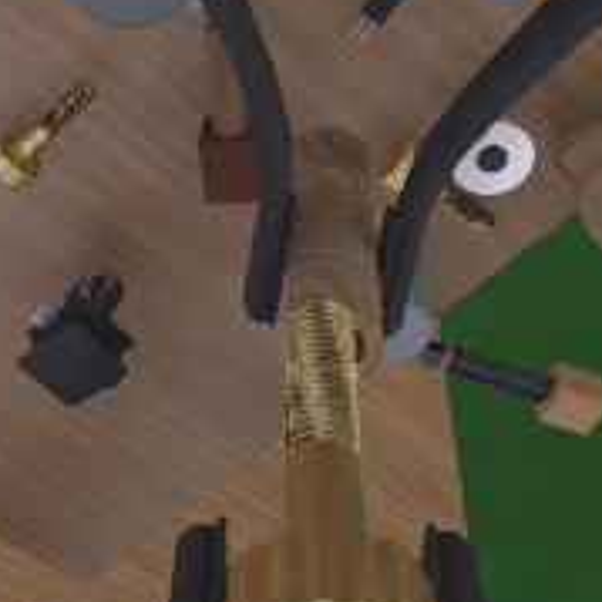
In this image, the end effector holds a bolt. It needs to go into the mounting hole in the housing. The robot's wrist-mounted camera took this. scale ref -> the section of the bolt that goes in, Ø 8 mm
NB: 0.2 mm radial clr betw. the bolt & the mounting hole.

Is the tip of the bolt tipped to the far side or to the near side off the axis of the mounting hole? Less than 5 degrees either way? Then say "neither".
neither

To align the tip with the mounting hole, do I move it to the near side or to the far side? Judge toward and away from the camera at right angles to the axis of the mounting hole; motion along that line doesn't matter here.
Far side

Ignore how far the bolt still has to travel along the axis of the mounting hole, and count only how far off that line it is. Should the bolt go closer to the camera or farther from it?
Farther

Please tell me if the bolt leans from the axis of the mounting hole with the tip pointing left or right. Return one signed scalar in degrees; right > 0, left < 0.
-0.2

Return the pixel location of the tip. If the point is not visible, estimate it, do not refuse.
(320,322)

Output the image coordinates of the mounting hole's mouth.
(332,348)

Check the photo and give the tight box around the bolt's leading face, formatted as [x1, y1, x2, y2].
[288, 297, 352, 346]

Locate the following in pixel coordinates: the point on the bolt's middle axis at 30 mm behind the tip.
(324,515)

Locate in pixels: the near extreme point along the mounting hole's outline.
(331,322)

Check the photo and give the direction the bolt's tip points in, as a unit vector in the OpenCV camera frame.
[0.04, -0.62, 0.79]

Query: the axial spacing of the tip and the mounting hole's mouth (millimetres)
1 mm

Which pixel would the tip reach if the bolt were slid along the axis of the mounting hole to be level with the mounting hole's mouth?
(320,318)

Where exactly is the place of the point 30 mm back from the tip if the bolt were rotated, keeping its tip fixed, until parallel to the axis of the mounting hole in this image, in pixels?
(323,517)
